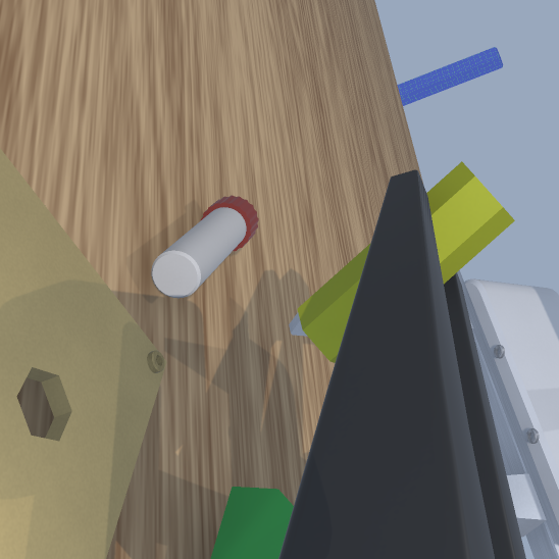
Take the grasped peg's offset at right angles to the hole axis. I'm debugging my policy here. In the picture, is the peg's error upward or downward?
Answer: Downward

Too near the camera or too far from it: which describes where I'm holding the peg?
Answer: Too near the camera.

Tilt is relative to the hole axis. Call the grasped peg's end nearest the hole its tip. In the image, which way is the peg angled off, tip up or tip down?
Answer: Tip down

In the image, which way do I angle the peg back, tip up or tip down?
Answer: Tip up
